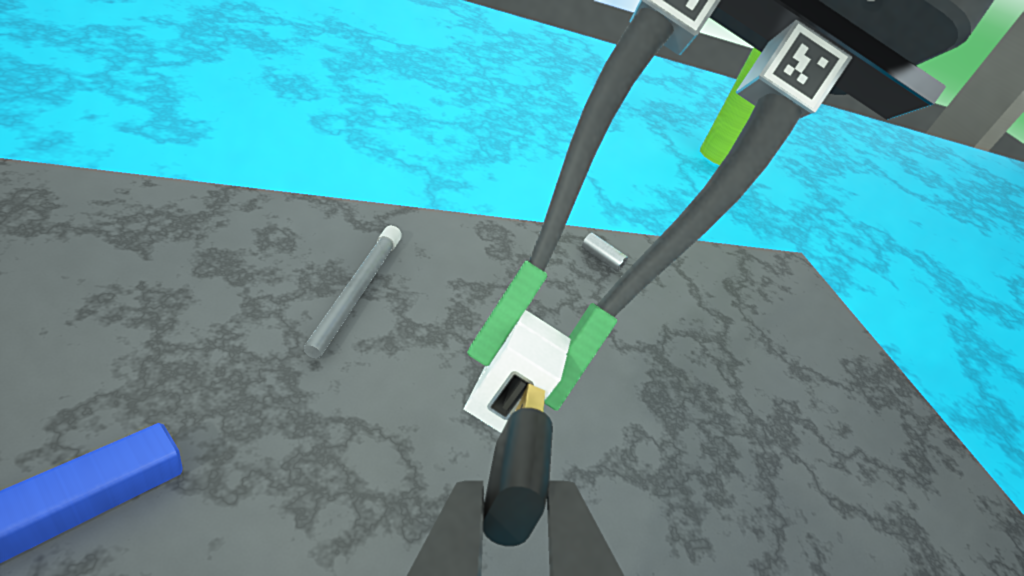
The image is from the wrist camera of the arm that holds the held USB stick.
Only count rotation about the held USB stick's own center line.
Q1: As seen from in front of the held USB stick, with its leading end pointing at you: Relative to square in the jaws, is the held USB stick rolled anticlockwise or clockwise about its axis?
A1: anticlockwise

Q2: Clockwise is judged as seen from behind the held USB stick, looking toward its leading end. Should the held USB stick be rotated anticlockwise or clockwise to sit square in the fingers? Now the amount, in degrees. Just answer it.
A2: anticlockwise, 22°

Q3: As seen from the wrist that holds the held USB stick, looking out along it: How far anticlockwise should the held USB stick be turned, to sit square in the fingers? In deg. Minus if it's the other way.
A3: 22

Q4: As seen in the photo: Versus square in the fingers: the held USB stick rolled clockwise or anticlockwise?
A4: clockwise
